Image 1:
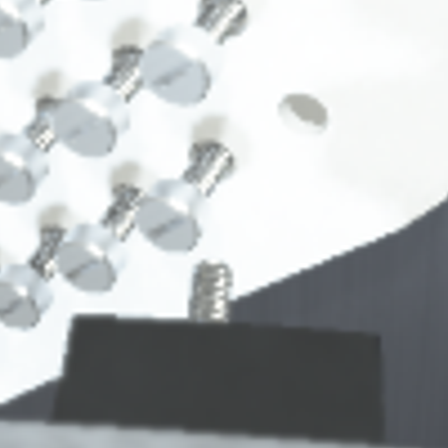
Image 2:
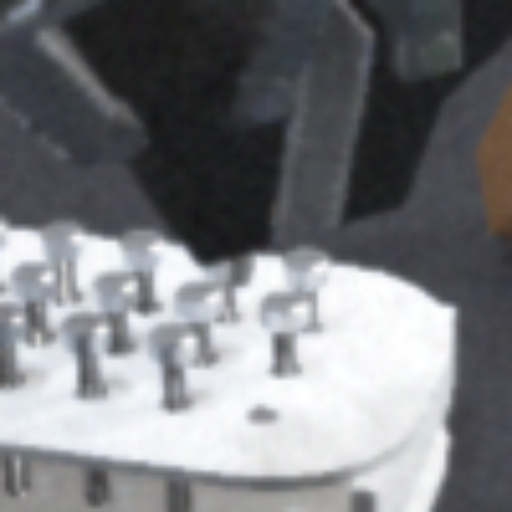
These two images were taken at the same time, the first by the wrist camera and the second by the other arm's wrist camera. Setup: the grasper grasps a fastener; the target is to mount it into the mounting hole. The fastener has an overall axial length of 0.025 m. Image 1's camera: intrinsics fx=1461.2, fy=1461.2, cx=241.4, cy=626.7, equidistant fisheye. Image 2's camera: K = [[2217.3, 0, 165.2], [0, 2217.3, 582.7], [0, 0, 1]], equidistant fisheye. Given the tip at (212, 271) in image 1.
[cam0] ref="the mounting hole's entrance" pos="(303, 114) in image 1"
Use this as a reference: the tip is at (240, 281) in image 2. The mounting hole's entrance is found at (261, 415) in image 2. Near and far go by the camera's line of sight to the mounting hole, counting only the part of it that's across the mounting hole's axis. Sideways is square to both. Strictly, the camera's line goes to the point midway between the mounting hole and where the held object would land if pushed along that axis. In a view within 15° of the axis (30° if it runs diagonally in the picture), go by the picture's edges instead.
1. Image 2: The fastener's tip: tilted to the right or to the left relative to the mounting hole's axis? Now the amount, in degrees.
Hard to tell from this view: probably between 13.0° left and 22.0° right. I'd look again from closer, or from another side.
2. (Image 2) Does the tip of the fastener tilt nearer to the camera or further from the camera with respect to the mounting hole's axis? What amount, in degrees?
18.2° further
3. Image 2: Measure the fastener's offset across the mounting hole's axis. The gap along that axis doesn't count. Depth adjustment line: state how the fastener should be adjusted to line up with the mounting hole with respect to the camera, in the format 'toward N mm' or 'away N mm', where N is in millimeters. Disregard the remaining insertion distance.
away 1.0 mm
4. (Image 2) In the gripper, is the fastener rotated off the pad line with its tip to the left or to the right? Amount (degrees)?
Unclear from this view: probably between 33.0° left and 12.0° right. I'd look again from closer, or from another side.
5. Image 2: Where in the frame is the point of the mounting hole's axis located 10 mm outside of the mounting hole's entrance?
(259, 339)
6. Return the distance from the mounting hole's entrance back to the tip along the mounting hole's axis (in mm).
18.0
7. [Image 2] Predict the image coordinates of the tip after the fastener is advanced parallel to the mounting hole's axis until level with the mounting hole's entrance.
(243, 420)
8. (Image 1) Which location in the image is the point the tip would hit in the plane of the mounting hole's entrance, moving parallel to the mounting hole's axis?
(299, 136)
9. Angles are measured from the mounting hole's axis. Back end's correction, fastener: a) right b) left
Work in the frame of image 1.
b
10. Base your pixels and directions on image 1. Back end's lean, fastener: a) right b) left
a
